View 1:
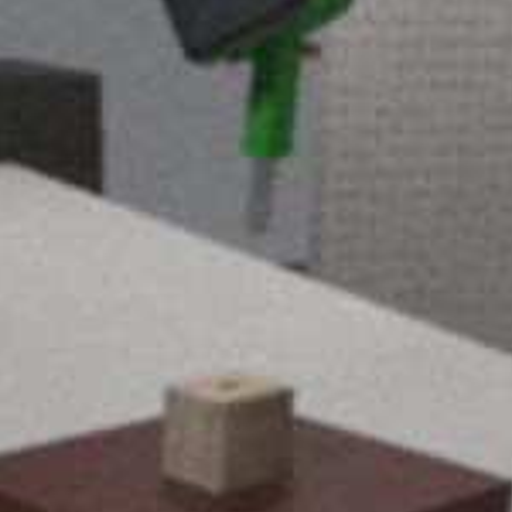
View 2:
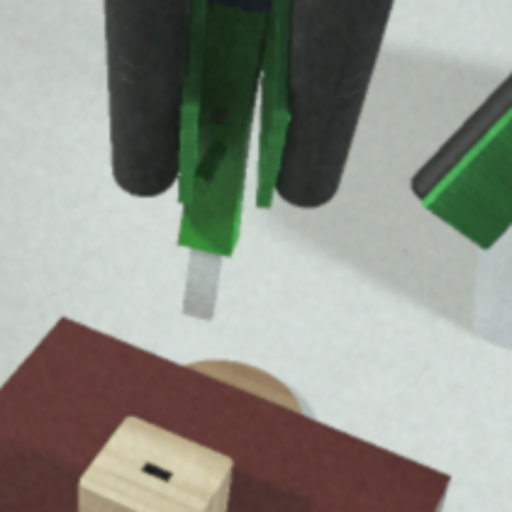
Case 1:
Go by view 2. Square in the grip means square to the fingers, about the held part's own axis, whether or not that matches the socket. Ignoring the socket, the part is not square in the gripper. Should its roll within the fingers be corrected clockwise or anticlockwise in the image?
Anticlockwise
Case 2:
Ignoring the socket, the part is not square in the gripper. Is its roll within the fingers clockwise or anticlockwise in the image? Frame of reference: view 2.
Clockwise
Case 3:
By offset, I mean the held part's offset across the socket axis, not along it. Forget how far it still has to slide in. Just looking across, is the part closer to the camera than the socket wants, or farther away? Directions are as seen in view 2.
farther away
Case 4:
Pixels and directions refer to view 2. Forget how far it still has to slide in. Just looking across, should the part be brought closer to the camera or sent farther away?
closer
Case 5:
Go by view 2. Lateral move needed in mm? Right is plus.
-3.7 mm
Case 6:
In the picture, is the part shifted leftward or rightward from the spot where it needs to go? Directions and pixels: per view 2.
It's shifted rightward.
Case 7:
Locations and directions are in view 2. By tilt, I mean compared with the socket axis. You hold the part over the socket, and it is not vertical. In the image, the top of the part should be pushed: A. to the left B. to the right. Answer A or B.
A
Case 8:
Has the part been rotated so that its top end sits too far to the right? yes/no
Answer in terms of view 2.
yes
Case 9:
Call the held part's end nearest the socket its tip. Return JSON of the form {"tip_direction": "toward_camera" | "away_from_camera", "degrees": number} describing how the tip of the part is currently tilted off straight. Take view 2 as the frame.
{"tip_direction": "toward_camera", "degrees": 6}
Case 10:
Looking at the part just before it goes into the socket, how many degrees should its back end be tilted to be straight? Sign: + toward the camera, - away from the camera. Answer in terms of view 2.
+6°
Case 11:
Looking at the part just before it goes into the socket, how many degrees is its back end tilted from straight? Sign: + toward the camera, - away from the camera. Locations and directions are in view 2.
-6°
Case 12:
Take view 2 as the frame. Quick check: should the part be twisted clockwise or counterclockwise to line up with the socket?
clockwise
